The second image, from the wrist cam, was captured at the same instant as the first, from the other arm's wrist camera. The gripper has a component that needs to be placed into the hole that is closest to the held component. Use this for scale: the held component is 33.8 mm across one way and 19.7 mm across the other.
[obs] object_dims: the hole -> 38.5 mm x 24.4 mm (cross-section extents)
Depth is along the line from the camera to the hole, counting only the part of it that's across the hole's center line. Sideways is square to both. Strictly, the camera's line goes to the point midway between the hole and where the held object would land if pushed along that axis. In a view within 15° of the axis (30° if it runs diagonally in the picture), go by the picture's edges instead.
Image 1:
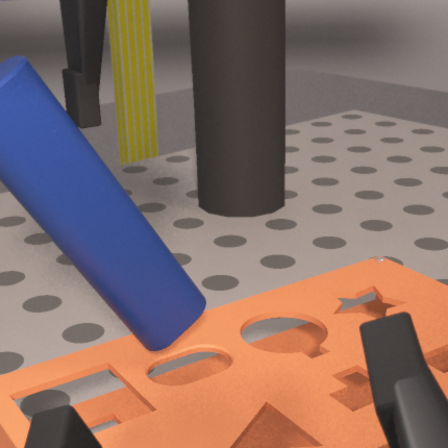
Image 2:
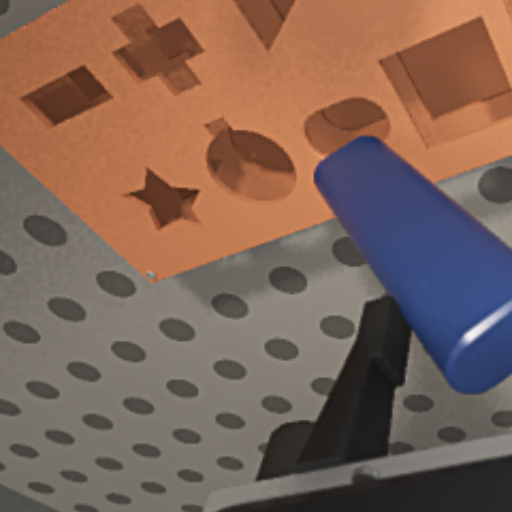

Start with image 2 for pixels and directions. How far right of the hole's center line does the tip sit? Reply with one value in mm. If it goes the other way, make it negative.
7
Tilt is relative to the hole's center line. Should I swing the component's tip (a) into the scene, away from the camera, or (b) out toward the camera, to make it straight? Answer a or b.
b
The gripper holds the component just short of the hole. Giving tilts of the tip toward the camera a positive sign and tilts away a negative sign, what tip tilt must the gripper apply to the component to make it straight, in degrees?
+23°
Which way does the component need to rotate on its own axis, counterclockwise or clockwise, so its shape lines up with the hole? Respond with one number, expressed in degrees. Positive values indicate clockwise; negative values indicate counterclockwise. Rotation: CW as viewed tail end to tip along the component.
-2
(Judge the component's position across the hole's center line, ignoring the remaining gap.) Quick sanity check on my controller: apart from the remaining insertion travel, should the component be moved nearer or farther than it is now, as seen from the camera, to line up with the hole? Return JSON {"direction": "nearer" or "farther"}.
{"direction": "nearer"}
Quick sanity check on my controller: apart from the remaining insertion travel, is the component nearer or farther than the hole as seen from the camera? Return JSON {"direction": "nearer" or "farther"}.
{"direction": "farther"}
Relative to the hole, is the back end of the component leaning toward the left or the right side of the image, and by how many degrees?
Toward the right side, 21 degrees
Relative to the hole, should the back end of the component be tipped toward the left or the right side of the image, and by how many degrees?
Toward the left side, 21 degrees
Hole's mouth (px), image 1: (189, 364)
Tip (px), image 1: (175, 323)
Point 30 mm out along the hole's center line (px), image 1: (186, 301)
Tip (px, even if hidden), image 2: (351, 166)
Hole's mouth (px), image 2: (346, 131)
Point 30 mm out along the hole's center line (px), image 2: (330, 168)
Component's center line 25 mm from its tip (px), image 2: (370, 187)
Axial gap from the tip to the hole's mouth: 16 mm
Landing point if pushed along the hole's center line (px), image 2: (358, 146)
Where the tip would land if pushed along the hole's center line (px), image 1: (177, 356)
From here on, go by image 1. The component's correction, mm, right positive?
5 mm
